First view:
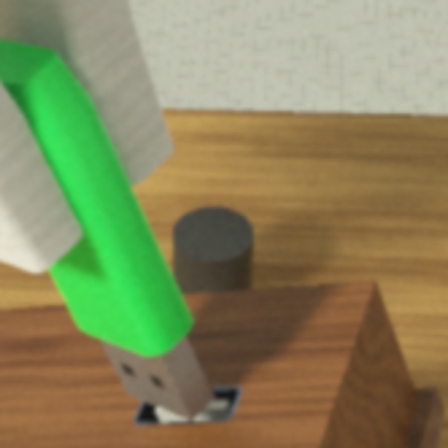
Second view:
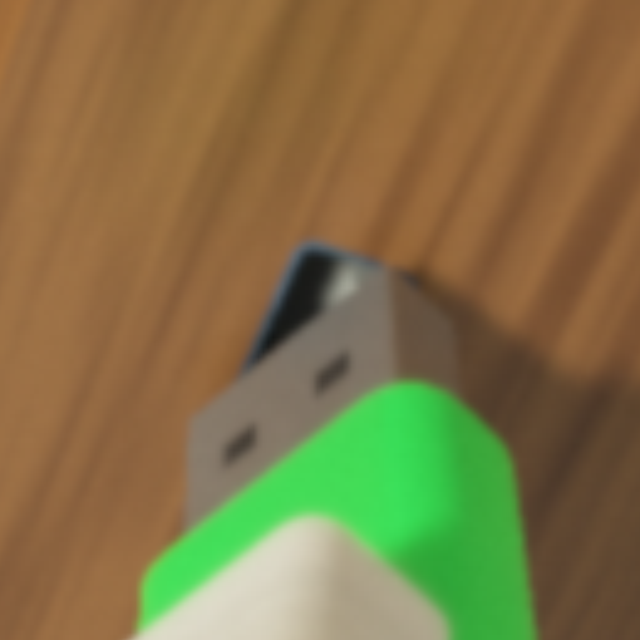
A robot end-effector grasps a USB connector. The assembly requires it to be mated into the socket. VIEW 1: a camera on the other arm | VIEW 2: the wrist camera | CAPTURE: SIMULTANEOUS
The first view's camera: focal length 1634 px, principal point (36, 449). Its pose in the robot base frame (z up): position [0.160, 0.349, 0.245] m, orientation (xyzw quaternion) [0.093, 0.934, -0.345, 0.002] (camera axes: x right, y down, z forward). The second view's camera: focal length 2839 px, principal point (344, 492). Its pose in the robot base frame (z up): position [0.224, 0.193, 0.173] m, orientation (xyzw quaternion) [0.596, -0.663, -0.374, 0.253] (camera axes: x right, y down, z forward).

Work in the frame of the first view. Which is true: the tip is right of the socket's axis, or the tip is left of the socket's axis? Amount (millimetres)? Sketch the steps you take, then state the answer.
Tip at (171, 396), socket at (187, 406)
Gap along the axis ≈ 1.8 mm
Pushed straight in, it lands at (176, 406)
Its miss has a component of 10.3 px left
Scale that way ≈ 8.15 px/mm
Offset = 10.3 / 8.15 = 1.3 mm
=> 1.3 mm left
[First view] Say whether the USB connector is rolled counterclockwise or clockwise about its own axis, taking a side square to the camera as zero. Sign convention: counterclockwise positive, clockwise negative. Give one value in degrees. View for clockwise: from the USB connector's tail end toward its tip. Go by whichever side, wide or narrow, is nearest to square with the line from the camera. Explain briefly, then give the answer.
Across its tip, its midline runs from (158, 408) to (183, 384)
Square to the camera, that would run from (154, 404) to (187, 388)
So it's rolled about 28° counterclockwise
=> +28
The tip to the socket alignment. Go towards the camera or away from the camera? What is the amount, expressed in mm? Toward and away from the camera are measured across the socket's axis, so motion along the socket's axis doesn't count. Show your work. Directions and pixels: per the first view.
The first view: tip at (171, 396), socket at (187, 406)
The second view: tip at (319, 372), socket at (307, 378)
Let g be the gap along the axis, d the offset away from the first view's camera, and s the offset to the right in the first view
s ≈ -1.3 mm
In the first view it looks 1.9 mm out along the axis: 0.78 g + 0.63 d = 1.9
In the second view it looks 0.5 mm across the axis (right is positive): 0.98 d + 0.22 s = 0.5
Solving: g = 1.8 mm, d = 0.8 mm
=> 0.8 mm towards
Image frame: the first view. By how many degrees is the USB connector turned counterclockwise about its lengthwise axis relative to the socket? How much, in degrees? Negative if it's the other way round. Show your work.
Across its tip, its midline runs from (158, 408) to (183, 384)
Matched to the socket, that would run from (165, 409) to (176, 383)
So it's rolled about 26° clockwise
=> -26
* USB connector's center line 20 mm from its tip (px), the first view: (110, 274)
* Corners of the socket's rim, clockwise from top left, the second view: (304, 244), (415, 281), (309, 505), (203, 471)
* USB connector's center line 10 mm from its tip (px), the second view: (323, 499)
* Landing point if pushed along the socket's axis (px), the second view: (318, 351)
